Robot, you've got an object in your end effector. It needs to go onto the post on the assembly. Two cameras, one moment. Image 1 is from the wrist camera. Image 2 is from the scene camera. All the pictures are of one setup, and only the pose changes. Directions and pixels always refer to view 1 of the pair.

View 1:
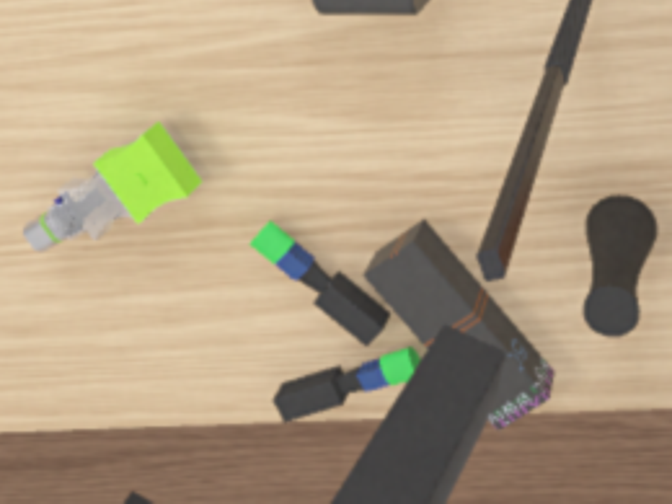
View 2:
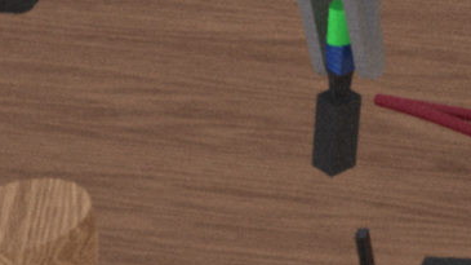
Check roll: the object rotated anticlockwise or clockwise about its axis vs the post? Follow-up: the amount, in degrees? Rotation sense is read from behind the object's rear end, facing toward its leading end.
Clockwise, 30.5°

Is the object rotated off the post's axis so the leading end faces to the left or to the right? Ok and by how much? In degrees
Right, 10.2°

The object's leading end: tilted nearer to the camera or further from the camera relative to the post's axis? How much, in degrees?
Nearer, 8.5°
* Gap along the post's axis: 26 mm

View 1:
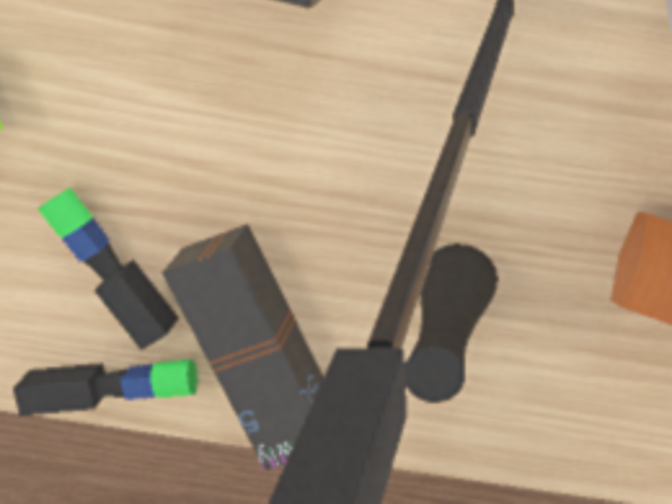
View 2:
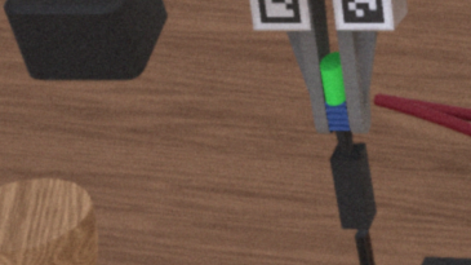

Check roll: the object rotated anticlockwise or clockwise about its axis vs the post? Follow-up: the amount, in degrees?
0.0°

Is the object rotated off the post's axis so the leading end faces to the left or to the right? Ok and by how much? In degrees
Right, 0.3°

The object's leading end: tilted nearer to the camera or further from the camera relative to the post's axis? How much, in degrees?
Nearer, 0.5°
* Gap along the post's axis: 4 mm

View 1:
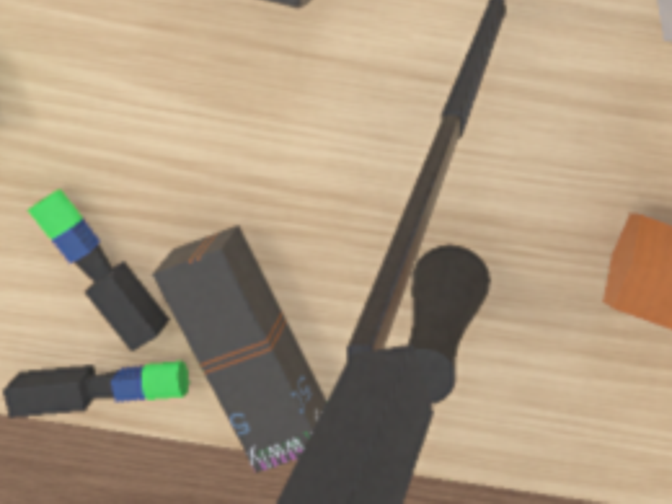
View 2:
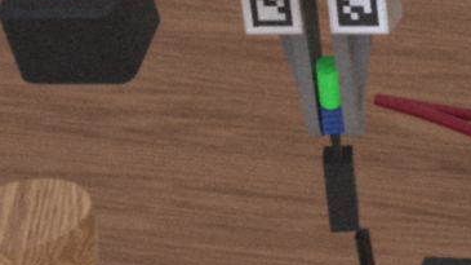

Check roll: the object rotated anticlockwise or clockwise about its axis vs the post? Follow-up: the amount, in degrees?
Anticlockwise, 13.6°

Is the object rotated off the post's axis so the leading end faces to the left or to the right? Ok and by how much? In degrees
Right, 3.6°

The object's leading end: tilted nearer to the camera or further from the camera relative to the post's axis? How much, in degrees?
Nearer, 1.4°
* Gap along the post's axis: 3 mm
